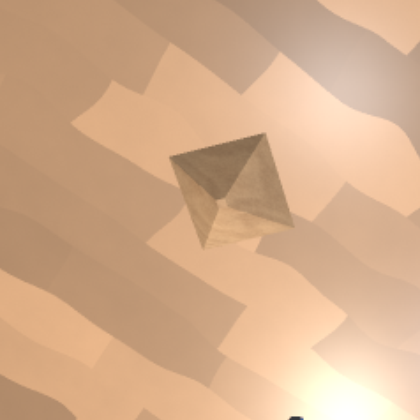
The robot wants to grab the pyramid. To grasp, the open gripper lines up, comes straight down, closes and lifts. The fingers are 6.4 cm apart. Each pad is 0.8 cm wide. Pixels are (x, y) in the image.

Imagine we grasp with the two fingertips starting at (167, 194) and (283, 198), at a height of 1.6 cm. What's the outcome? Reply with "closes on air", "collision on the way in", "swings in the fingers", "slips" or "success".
slips
